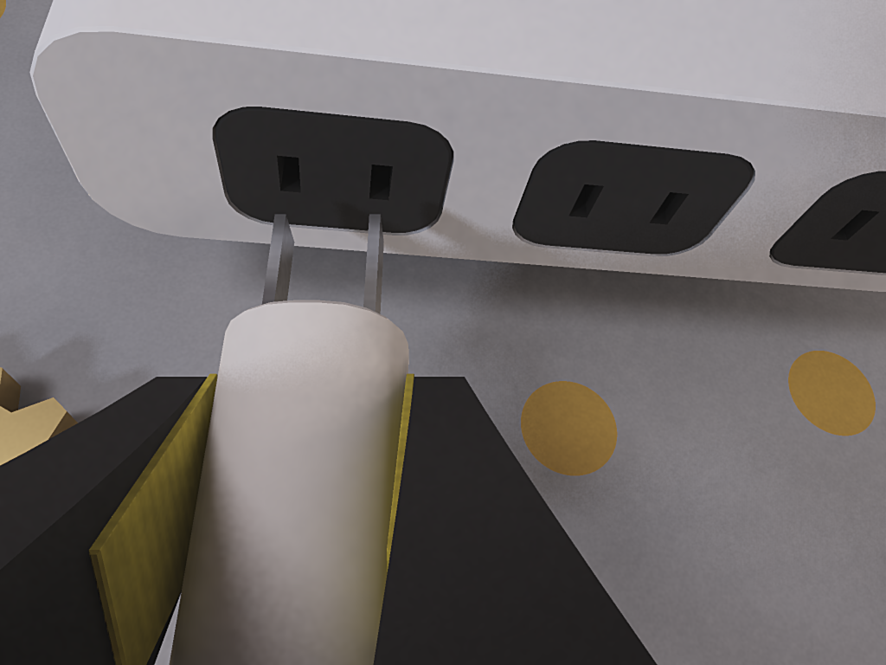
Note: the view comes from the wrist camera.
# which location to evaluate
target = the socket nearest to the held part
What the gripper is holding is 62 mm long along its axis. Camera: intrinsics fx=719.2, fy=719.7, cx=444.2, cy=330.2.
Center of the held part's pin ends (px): (331, 226)
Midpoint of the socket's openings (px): (335, 178)
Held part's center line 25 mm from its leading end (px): (315, 391)
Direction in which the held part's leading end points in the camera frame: [0.00, -0.87, 0.49]
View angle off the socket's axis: 52 degrees
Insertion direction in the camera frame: [0.00, -0.89, 0.45]
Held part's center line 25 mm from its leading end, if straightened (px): (315, 395)
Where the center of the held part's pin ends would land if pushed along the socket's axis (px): (334, 187)
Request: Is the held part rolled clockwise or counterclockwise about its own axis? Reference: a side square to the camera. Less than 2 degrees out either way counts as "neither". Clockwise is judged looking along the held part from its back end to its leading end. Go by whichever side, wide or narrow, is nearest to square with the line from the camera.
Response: Counterclockwise
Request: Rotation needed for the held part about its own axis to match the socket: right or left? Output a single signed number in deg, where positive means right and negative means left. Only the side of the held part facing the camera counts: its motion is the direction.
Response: +8
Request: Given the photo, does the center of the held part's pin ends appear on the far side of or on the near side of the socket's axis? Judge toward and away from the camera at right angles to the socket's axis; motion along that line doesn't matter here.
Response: Far side
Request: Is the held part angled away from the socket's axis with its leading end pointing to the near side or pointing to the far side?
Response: Far side
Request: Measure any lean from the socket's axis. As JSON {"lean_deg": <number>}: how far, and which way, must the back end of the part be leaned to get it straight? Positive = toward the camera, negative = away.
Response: {"lean_deg": -2}
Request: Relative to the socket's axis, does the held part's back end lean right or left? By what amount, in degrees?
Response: 0 degrees
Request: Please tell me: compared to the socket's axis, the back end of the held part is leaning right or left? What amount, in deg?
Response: 0 degrees
